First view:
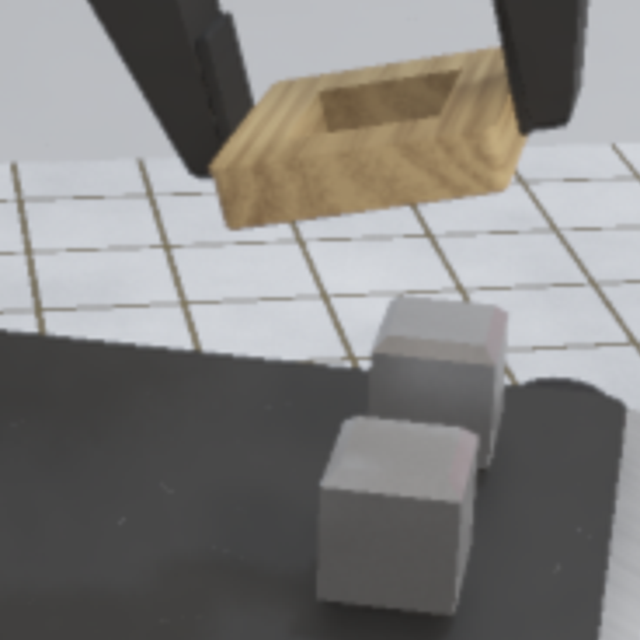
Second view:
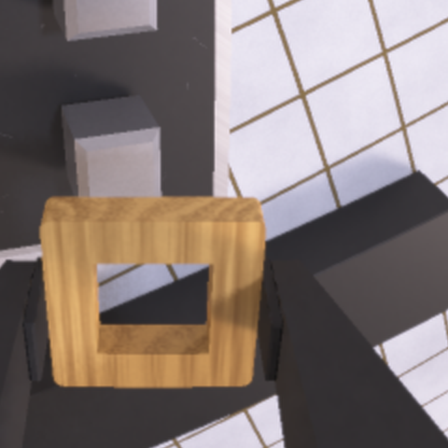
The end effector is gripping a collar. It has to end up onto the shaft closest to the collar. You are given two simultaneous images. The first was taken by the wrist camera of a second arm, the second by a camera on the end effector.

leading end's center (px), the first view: x=390, y=163
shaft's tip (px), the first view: x=401, y=446
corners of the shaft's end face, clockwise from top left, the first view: x=357, y=416, x=462, y=427, x=448, y=478, x=339, y=466
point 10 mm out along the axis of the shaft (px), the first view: x=405, y=376
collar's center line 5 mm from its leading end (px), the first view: x=381, y=123
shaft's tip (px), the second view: x=121, y=175
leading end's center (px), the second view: x=153, y=282
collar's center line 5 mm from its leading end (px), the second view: x=153, y=301
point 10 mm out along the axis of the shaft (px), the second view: x=133, y=200
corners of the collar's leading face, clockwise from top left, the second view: x=45, y=195, x=261, y=195, x=247, y=356, x=58, y=356
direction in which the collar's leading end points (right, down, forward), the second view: [0.00, -0.44, 0.90]
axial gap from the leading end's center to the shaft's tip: 37.3 mm
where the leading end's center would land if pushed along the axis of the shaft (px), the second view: x=105, y=173
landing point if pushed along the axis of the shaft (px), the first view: x=377, y=440
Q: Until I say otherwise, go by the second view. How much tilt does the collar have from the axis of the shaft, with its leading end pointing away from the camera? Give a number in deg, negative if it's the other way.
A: 6
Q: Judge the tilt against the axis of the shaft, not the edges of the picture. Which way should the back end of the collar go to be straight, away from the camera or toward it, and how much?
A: Away from the camera, 6 degrees.
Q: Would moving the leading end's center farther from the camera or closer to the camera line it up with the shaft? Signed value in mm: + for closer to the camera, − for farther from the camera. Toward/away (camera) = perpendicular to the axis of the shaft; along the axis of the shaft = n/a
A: -2.1
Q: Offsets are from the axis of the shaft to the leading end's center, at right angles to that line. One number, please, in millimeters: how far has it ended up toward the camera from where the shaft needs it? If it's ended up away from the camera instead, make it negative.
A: +2.1 mm
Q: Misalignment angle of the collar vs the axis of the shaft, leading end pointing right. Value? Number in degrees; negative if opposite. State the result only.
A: 14
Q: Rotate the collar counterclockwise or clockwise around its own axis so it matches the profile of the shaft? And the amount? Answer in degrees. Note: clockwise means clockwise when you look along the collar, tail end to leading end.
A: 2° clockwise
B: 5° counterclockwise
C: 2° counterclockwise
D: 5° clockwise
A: C
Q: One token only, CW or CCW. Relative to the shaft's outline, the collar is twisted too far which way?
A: CW
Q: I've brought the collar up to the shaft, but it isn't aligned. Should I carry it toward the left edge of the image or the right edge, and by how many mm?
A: The right edge, 2.8 mm
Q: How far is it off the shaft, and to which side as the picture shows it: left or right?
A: 2.8 mm to the left
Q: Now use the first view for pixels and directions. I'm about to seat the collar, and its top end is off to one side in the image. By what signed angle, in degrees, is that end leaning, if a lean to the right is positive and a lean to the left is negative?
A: -15°
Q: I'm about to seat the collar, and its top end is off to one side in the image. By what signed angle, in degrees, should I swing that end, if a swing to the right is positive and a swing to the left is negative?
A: 15°
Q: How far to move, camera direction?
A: 1.5 mm toward the camera.
